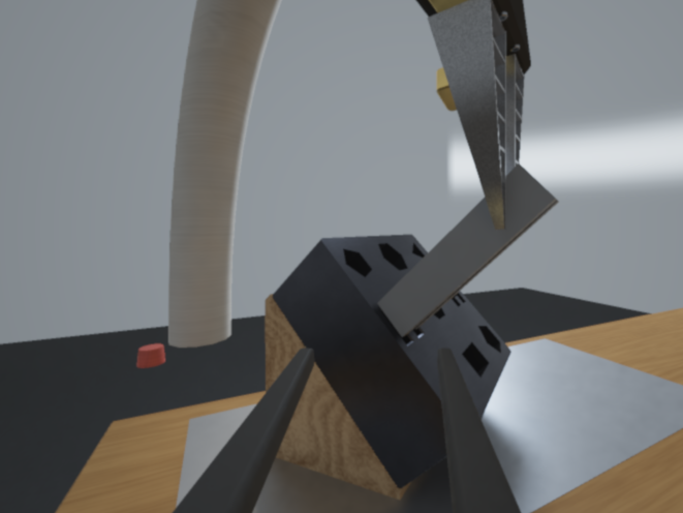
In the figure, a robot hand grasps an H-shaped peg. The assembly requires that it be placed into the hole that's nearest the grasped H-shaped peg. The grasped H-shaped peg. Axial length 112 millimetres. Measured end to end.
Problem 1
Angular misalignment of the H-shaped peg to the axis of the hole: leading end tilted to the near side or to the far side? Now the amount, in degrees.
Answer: far side, 2°
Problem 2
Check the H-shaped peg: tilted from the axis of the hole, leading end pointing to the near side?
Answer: no
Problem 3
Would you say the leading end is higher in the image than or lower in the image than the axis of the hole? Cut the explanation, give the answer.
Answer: higher
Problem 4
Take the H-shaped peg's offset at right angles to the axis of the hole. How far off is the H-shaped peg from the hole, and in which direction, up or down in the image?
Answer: 4.5 mm up
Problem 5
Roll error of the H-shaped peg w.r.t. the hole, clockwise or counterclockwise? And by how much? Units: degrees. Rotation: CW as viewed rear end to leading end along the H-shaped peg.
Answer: clockwise, 2°
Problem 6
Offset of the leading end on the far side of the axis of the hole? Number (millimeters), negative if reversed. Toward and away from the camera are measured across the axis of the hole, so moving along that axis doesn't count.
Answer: -2.0
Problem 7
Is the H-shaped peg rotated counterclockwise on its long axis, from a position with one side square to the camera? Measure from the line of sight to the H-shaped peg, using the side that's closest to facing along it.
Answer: no
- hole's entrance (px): (403, 321)
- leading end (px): (399, 315)
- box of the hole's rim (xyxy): [383, 302, 421, 343]
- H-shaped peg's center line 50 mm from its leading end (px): (455, 262)
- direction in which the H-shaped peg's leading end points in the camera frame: [-0.65, 0.68, 0.33]
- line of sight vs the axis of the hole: 61°
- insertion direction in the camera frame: [-0.67, 0.68, 0.30]
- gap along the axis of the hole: 2.2 mm
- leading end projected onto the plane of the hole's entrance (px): (397, 317)
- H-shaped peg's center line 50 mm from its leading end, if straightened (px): (456, 262)
